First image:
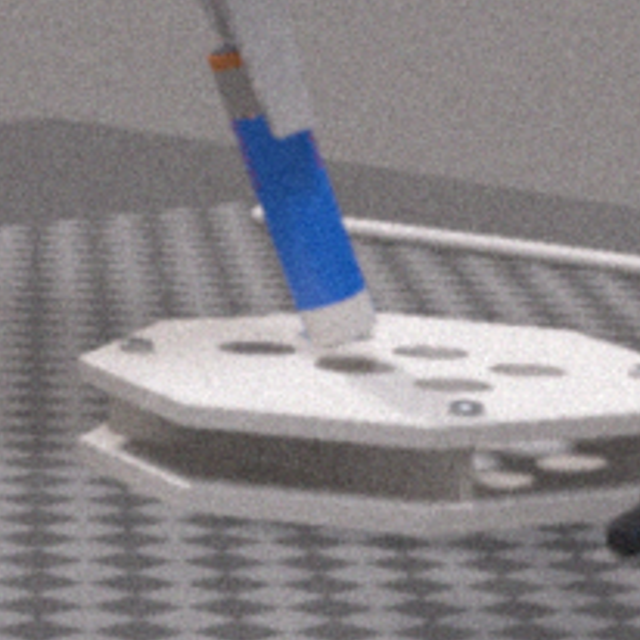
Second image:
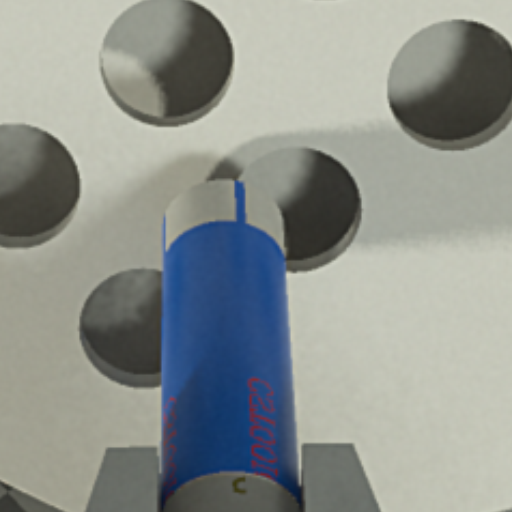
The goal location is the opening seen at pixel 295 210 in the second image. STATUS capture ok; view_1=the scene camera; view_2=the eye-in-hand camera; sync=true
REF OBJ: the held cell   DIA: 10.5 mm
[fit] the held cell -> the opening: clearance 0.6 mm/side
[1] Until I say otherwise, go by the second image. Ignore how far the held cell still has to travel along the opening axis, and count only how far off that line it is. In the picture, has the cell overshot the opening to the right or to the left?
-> It has overshot to the left.
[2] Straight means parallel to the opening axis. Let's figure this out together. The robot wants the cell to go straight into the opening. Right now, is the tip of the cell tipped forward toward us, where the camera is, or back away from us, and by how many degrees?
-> Forward toward us, 21 degrees.
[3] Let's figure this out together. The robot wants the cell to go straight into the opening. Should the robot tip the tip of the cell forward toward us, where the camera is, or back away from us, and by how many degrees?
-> Back away from us, 21 degrees.
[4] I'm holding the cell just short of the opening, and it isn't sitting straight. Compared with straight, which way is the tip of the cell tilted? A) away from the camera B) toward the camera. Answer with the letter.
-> B
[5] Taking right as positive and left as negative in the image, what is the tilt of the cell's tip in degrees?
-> 2°
